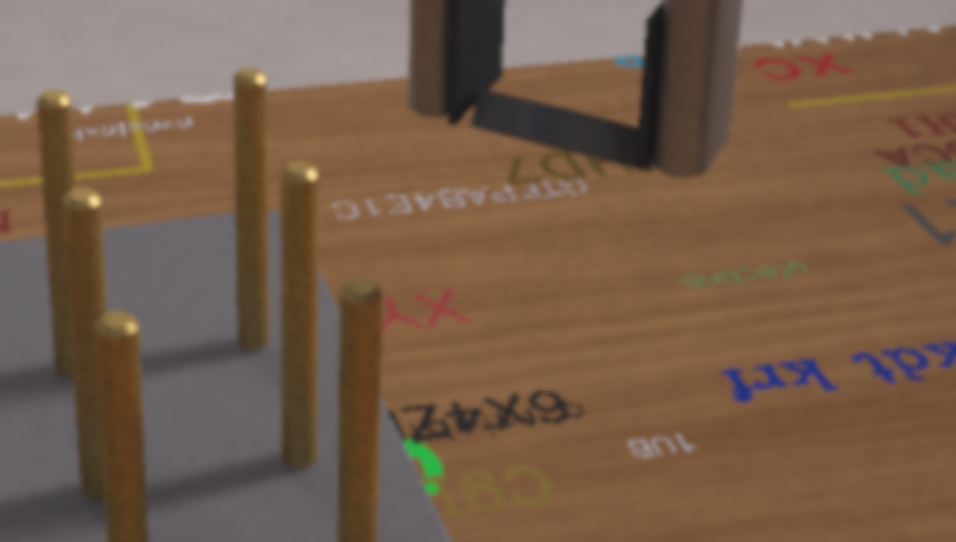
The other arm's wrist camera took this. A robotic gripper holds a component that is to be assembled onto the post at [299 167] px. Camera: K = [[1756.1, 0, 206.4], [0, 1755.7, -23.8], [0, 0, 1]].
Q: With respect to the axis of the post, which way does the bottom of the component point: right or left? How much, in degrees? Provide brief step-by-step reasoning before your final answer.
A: Bottom at (560, 149)
10 mm back along its center line: (576, 83)
If it were straight, that would be at (564, 88)
The difference has a component of 14.9 px right
At about 7.03 px/mm, that's 14.9 / 7.03 = 2.1 mm
Its back end leans asin(2.1 / 10) = 12° that way, so its bottom points left
=> 12° left
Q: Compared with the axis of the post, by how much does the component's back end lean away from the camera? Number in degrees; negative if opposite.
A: 28
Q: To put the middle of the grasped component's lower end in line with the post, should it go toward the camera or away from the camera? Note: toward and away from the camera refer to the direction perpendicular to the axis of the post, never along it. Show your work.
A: Bottom at (560, 149), post at (299, 167)
Gap along the axis ≈ 15.3 mm
Pushed straight on, it lands at (554, 240)
Its miss has a component of 61.0 px toward the camera
Scale that way ≈ 3.28 px/mm
Offset = 61.0 / 3.28 = 18.6 mm
=> away
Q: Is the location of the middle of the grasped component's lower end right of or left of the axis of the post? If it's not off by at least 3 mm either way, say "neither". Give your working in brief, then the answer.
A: Bottom at (560, 149), post at (299, 167)
Gap along the axis ≈ 15.3 mm
Pushed straight on, it lands at (554, 240)
Its miss has a component of 256.8 px right
Scale that way ≈ 6.48 px/mm
Offset = 256.8 / 6.48 = 39.6 mm
=> right
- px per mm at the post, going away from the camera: 3.1
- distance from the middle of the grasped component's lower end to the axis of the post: 43.8 mm
